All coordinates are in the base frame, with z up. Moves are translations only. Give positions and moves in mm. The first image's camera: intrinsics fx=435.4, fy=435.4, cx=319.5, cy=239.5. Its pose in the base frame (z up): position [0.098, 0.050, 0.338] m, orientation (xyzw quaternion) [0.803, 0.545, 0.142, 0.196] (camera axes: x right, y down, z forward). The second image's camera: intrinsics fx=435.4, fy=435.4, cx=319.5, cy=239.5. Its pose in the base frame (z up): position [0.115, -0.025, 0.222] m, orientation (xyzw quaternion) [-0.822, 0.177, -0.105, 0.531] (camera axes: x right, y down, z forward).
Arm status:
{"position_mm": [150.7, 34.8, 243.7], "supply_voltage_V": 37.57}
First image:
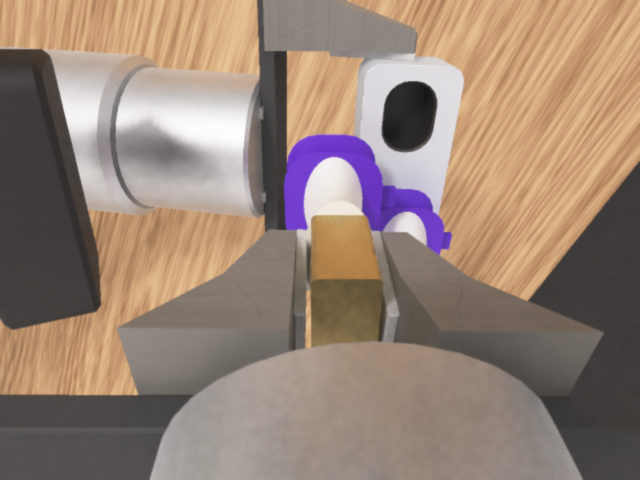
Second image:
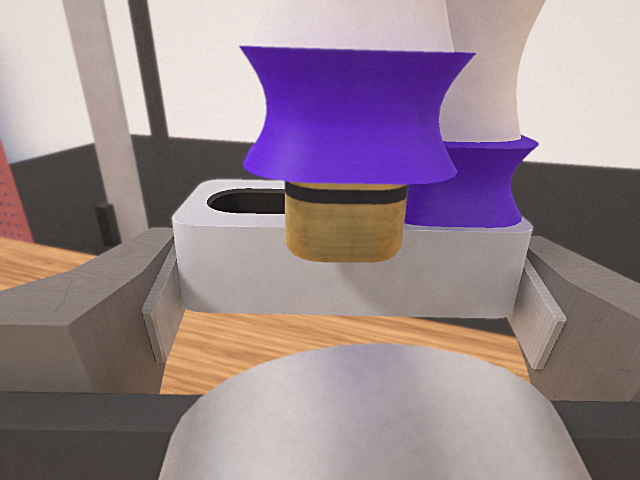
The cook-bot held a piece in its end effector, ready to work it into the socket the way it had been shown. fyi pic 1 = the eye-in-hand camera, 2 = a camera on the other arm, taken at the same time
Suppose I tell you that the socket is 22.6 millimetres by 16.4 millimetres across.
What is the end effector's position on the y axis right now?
34.8
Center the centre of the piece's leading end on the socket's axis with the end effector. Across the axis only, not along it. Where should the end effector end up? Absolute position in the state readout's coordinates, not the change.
[145.1, 66.0, 244.2]
